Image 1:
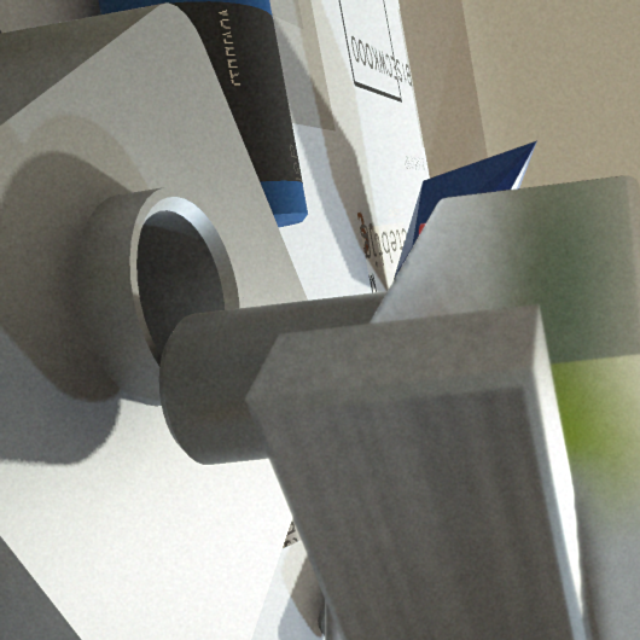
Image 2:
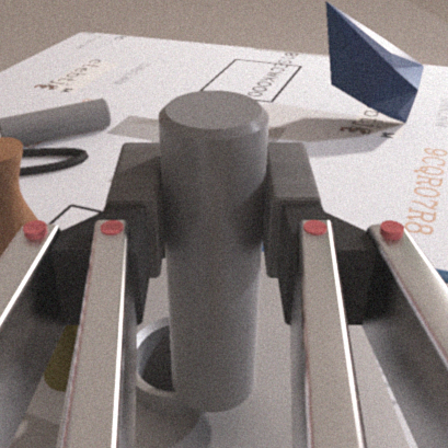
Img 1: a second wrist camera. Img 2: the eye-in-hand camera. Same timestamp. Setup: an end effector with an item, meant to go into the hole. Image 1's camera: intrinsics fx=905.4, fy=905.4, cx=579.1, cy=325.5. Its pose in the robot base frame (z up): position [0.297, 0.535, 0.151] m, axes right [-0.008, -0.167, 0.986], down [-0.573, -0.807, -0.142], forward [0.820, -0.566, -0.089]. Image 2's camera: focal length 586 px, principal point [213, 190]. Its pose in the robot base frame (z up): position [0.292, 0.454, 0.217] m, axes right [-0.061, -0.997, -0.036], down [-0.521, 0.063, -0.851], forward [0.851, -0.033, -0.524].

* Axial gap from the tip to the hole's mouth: 0.001 m
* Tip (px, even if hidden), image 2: [213, 381]
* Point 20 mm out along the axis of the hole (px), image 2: [174, 305]
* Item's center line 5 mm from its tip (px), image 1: [223, 386]
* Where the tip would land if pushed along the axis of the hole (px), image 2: [213, 382]
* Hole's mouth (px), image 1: [193, 293]
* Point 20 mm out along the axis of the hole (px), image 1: [305, 276]
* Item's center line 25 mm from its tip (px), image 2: [213, 321]
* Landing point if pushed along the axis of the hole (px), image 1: [191, 390]

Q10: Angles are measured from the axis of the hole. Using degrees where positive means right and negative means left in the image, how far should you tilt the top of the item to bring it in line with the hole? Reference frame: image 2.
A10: -2°

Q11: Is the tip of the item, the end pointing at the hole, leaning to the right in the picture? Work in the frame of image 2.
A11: No
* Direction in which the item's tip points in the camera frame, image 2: [0.00, 0.85, 0.52]

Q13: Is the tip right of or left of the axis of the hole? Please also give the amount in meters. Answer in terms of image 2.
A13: 0.010 m right
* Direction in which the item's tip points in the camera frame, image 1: [-0.99, 0.11, 0.07]
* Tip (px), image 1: [194, 390]

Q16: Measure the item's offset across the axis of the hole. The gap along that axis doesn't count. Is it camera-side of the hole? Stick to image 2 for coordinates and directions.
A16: Yes.
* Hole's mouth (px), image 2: [178, 351]

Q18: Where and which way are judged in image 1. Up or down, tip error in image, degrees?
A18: Up 2°

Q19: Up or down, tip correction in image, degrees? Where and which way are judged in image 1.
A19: Down 2°
